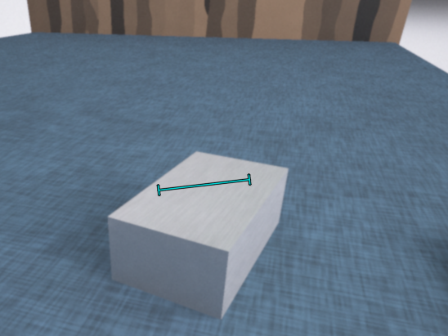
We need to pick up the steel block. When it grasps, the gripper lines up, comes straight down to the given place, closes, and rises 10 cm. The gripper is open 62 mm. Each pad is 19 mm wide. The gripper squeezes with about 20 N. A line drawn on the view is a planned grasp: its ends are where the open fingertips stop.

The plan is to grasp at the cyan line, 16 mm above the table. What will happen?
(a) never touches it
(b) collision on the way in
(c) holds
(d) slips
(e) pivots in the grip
d
